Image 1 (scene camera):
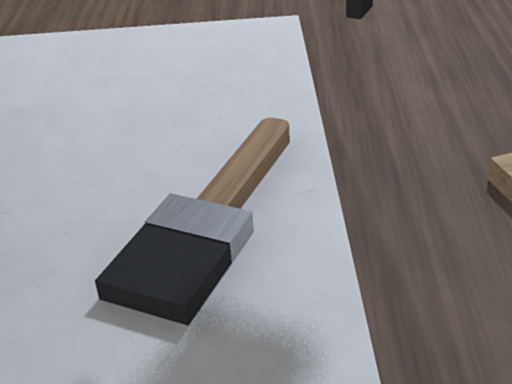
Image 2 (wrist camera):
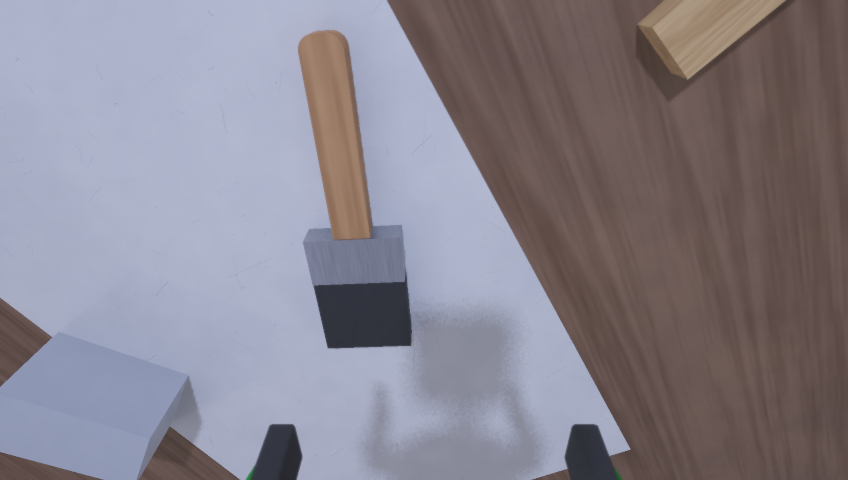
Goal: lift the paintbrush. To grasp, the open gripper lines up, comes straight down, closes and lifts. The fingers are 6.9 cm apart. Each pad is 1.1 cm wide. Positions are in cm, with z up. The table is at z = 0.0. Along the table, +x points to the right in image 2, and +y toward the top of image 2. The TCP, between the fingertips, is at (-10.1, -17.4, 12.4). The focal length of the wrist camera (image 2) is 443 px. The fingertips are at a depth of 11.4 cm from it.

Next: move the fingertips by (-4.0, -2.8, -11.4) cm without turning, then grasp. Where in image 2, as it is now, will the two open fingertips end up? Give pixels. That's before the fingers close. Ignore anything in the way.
(286, 274) and (421, 273)

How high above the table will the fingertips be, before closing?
1.0 cm

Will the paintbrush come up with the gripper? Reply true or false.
true

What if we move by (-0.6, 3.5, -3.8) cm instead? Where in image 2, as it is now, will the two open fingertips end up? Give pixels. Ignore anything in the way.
(294, 249) and (531, 247)

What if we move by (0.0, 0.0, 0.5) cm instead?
(294, 457) and (572, 458)

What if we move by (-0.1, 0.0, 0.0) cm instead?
(294, 440) and (562, 440)

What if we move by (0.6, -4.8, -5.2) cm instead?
(361, 400) and (528, 400)

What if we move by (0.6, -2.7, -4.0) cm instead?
(353, 389) and (541, 389)

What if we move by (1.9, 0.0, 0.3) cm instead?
(371, 451) and (645, 451)

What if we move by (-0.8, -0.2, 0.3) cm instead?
(265, 453) and (536, 454)

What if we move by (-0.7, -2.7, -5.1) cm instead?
(325, 366) and (502, 365)
